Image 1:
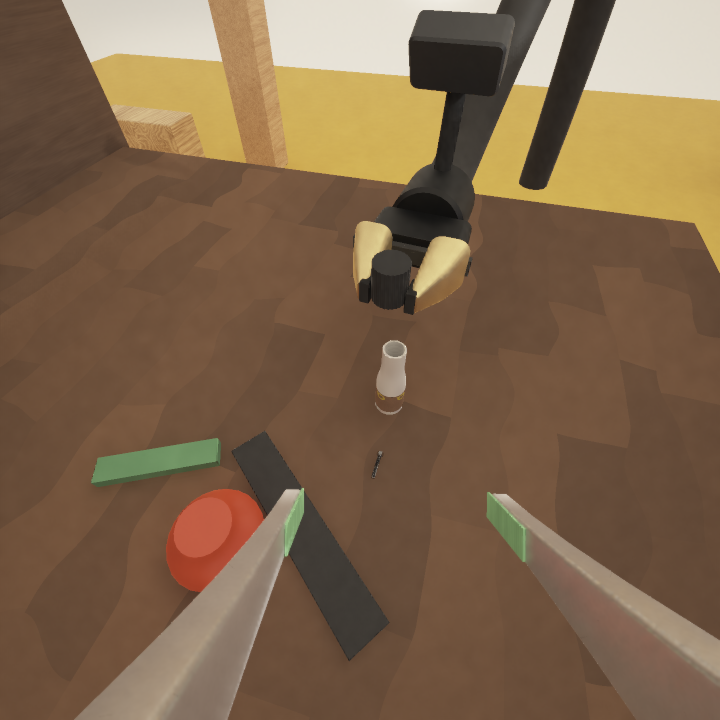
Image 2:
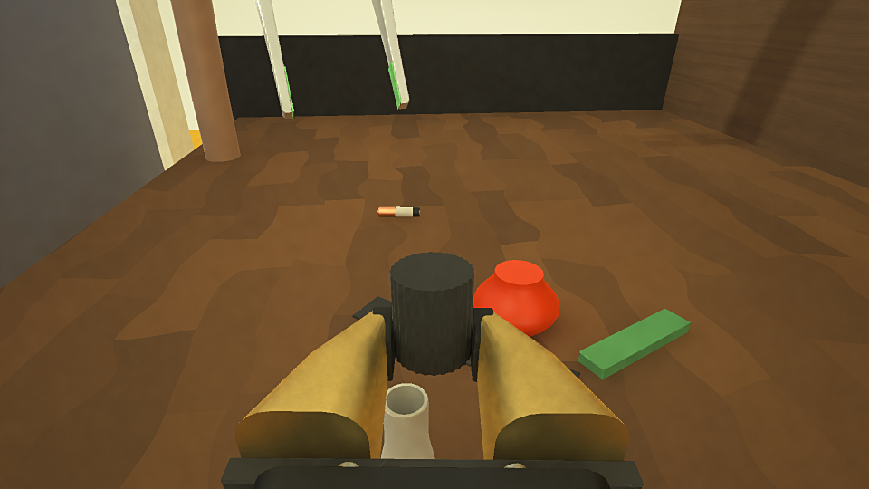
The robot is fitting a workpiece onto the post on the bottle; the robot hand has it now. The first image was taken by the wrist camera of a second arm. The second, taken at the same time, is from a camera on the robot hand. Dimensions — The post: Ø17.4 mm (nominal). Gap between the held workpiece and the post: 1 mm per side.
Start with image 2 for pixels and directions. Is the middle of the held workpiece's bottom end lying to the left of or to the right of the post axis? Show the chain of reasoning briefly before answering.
Bottom at (432, 349), post at (405, 399)
Gap along the axis ≈ 34.9 mm
Pushed straight on, it lands at (433, 427)
Its miss has a component of 27.1 px to the right
Scale that way ≈ 2.77 px/mm
Offset = 27.1 / 2.77 = 9.8 mm
=> Right

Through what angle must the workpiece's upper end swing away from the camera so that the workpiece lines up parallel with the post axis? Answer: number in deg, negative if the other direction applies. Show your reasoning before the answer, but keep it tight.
Bottom at (432, 349)
20 mm back along its center line: (432, 294)
If it were straight, that would be at (432, 296)
The difference has a component of 2.0 px further from the camera
At about 1.91 px/mm, that's 2.0 / 1.91 = 1.0 mm
Its upper end leans asin(1.0 / 20) = 3° that way, so its bottom points nearer to the camera
=> -3

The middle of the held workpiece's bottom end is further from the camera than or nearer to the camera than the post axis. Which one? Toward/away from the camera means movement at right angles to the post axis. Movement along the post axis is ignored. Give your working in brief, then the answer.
Image 2: bottom at (432, 349), post at (405, 399)
Image 1: bottom at (389, 296), post at (394, 349)
Let g be the gap along the axis, d the offset away from image 2's camera, and s the offset to the right in image 2
s ≈ 9.8 mm
In image 2 it looks 14.2 mm out along the axis: 0.69 g + 0.72 d - 0.03 s = 14.2
In image 1 it looks 34.2 mm out along the axis: 0.65 g - 0.74 d + 0.14 s = 34.2
Solving: g = 35.1 mm, d = -13.5 mm
=> Nearer

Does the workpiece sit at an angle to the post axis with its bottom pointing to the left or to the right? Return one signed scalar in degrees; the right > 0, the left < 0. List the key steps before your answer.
Bottom at (432, 349)
20 mm back along its center line: (432, 294)
If it were straight, that would be at (432, 296)
The difference has a component of 0.4 px to the left
At about 3.41 px/mm, that's 0.4 / 3.41 = 0.1 mm
Its upper end leans asin(0.1 / 20) = 0° that way
=> 0
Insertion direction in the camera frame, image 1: [0.01, 0.63, 0.78]
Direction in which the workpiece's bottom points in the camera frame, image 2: [0.01, 0.91, 0.42]
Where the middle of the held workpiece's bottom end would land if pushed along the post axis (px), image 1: (386, 332)
